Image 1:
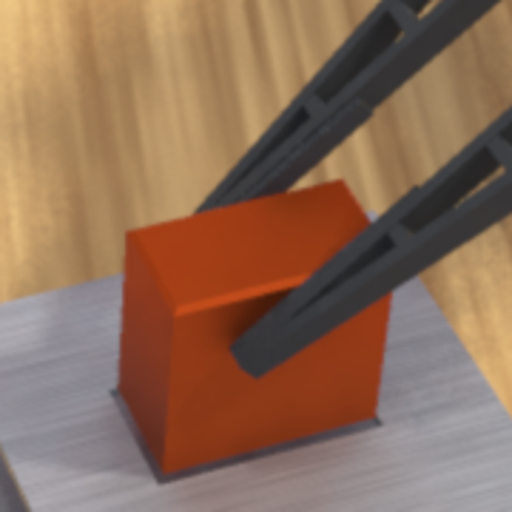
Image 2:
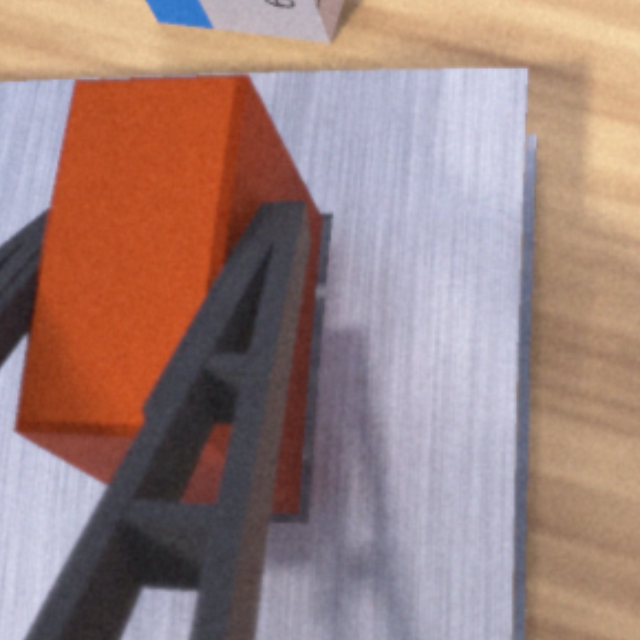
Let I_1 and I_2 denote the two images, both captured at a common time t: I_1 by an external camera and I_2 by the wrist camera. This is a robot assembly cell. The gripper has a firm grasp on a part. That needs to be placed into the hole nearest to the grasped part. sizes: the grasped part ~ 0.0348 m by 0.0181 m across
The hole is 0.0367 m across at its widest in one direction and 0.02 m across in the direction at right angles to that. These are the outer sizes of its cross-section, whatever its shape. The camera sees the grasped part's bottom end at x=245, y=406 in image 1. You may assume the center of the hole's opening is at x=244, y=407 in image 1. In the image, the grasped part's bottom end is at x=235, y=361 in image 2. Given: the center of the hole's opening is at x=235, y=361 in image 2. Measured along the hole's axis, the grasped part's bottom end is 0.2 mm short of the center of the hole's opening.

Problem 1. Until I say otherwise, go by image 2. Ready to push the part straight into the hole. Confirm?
Yes. It's lined up and straight, so slide it straight in.
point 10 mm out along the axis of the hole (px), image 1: x=249, y=362
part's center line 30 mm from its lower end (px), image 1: x=258, y=266
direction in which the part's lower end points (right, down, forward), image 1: [0.01, 0.80, 0.60]
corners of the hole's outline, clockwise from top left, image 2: x=174, y=214, x=333, y=213, x=308, y=523, x=138, y=515
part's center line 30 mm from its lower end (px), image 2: x=146, y=264
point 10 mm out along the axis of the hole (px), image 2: x=209, y=333
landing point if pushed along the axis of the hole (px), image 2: x=236, y=362
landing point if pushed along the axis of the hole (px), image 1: x=245, y=407
